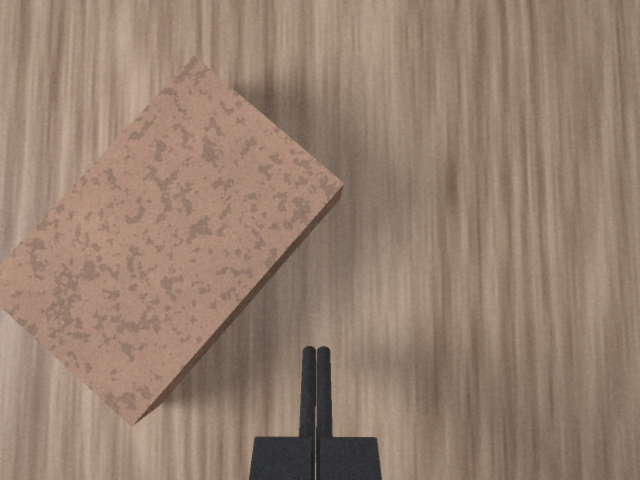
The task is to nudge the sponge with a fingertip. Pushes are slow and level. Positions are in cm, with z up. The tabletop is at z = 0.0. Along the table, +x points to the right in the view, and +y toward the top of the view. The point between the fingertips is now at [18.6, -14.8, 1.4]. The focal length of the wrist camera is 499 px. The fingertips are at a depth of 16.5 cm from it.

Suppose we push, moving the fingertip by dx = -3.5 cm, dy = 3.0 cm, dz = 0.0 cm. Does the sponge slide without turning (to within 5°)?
Yes

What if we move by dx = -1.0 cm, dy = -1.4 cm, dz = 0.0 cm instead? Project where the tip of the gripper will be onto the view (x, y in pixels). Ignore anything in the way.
[285, 401]

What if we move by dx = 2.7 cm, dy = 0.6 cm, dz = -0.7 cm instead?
[395, 338]
